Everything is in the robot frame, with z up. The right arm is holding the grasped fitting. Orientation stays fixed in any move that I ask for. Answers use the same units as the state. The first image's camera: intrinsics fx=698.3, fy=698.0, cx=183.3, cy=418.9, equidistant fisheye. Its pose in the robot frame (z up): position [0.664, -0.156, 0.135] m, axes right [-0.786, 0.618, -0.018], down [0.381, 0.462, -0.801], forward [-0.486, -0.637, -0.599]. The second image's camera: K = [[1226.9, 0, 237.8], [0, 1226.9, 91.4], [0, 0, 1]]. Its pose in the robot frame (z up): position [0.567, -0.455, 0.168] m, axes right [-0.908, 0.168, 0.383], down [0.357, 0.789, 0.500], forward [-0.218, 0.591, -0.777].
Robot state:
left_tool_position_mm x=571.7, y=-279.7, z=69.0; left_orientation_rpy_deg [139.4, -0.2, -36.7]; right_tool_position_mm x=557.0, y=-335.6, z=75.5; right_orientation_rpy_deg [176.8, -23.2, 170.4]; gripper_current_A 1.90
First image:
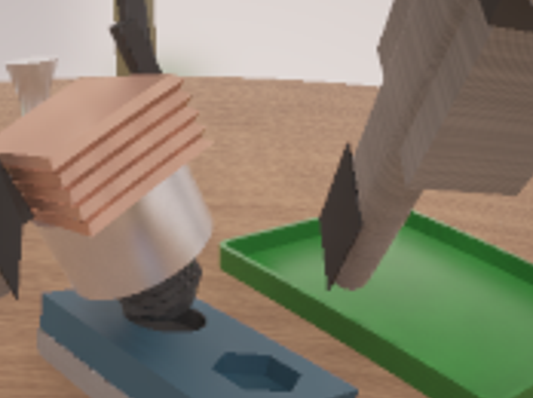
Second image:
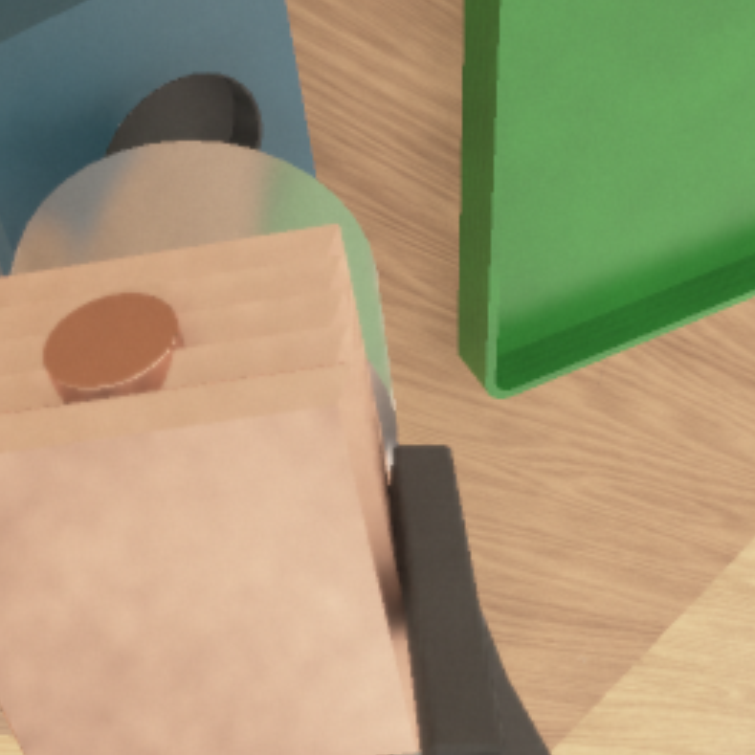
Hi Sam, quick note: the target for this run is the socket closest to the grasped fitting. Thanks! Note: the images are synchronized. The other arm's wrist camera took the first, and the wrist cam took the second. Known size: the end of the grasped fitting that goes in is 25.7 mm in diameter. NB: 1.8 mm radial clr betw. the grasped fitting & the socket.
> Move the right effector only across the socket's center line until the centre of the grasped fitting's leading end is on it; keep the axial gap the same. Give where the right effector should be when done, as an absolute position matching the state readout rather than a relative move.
x=555.6, y=-338.8, z=75.2
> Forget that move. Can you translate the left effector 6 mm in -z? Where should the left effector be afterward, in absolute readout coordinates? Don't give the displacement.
x=571.7, y=-279.7, z=63.0
